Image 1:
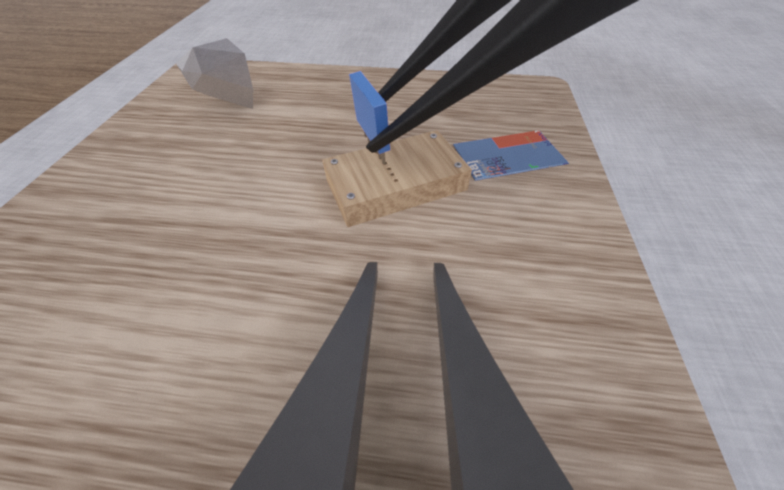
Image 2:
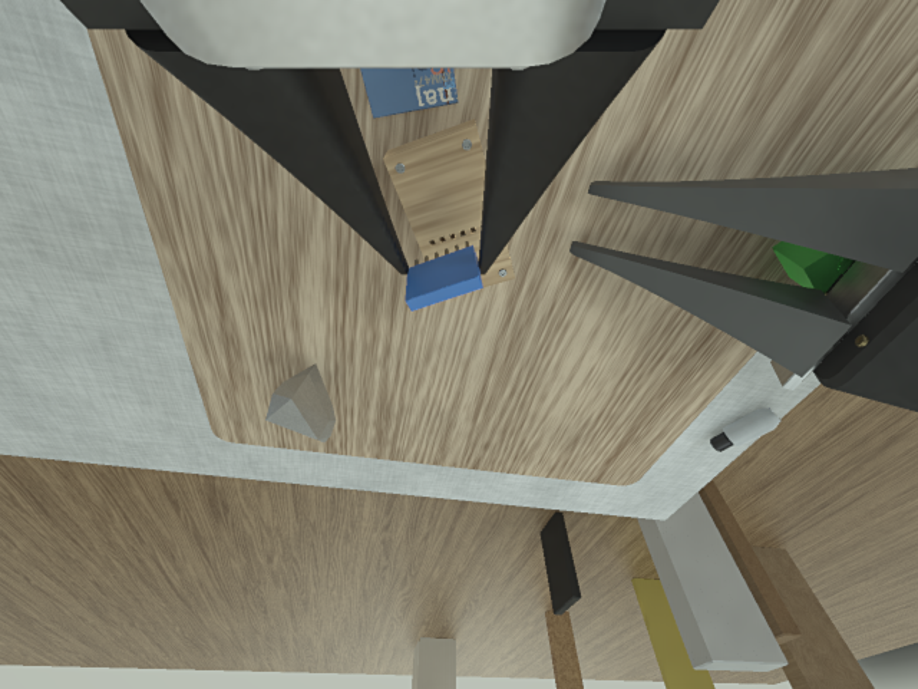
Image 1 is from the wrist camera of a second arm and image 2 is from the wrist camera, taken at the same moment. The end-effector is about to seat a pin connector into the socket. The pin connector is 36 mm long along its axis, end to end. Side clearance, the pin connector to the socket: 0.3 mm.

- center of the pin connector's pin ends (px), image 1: (374, 149)
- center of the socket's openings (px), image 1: (387, 165)
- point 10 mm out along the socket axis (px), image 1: (386, 150)
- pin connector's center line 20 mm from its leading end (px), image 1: (370, 117)
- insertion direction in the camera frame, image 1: [0.00, 0.63, 0.77]
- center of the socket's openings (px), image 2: (457, 235)
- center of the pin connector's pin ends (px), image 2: (441, 251)
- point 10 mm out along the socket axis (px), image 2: (457, 243)
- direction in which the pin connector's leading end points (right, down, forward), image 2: [-0.07, -0.67, 0.74]
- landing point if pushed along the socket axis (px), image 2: (442, 247)
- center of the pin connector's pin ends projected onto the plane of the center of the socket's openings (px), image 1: (375, 157)
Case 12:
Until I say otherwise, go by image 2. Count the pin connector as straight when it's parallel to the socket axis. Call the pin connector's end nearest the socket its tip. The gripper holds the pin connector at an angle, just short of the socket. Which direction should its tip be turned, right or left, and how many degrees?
Right, 3 degrees
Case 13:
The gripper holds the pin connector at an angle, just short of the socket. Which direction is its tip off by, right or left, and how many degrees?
Left, 3 degrees
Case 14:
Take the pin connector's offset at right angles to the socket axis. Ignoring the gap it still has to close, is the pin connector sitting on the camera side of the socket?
No
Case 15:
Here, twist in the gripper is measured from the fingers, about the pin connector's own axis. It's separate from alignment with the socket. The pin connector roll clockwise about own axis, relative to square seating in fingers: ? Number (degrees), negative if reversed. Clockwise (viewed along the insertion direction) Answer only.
-19
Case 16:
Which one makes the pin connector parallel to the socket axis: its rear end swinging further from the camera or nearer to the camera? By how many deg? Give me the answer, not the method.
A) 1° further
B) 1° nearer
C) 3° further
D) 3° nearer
D
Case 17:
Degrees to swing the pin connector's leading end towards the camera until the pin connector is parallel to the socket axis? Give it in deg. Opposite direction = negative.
-3
